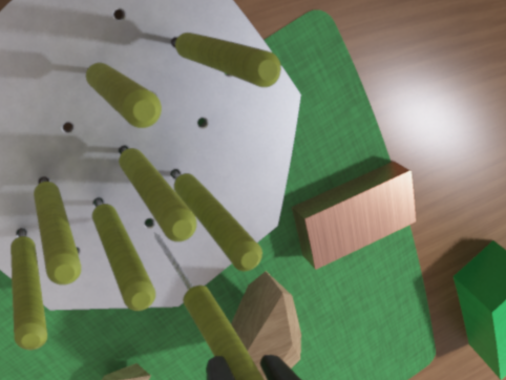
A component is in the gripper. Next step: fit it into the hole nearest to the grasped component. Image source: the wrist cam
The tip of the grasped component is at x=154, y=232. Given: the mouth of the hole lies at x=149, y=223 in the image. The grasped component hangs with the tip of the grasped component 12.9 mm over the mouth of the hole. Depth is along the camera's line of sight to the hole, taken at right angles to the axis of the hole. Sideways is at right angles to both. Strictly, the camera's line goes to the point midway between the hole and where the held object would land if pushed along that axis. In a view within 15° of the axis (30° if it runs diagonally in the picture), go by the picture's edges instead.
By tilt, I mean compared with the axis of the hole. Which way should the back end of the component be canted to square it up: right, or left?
It should be canted left.
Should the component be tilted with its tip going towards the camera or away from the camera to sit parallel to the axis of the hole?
away
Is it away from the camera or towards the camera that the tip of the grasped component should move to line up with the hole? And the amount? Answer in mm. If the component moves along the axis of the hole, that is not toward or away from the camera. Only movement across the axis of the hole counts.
2.8 mm away
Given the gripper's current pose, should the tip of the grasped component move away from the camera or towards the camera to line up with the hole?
away
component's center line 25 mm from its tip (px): x=181, y=274
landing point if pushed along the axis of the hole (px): x=145, y=218
